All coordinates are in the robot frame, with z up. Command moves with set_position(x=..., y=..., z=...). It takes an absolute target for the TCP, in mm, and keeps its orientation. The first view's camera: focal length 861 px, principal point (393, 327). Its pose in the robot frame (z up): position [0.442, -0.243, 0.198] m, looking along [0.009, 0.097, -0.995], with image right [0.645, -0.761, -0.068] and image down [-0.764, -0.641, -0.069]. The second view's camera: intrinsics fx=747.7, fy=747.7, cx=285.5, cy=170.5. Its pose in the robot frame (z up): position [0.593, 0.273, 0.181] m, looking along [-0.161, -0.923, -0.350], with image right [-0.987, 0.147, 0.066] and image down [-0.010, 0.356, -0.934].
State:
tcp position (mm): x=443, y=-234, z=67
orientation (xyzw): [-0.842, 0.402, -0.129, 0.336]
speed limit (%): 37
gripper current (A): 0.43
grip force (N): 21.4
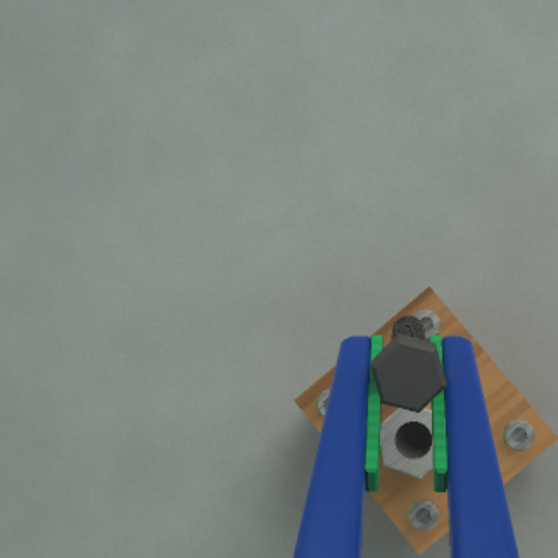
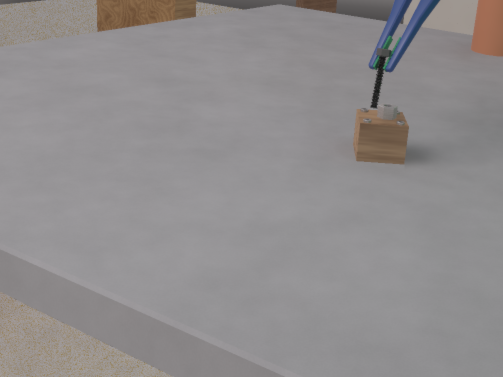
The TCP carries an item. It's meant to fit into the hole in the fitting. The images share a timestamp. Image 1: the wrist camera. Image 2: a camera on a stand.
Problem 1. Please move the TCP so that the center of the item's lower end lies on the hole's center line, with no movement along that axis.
set_position(x=428, y=-248, z=67)
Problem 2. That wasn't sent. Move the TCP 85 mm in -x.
set_position(x=358, y=-234, z=67)
